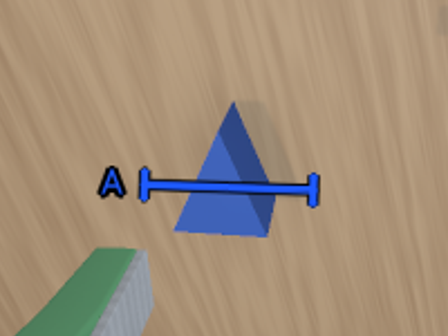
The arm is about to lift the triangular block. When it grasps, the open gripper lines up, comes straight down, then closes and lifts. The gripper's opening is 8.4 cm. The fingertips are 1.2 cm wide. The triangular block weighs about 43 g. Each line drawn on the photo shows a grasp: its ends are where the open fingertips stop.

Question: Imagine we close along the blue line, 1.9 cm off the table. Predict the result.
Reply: It's held firmly, and lifts cleanly.
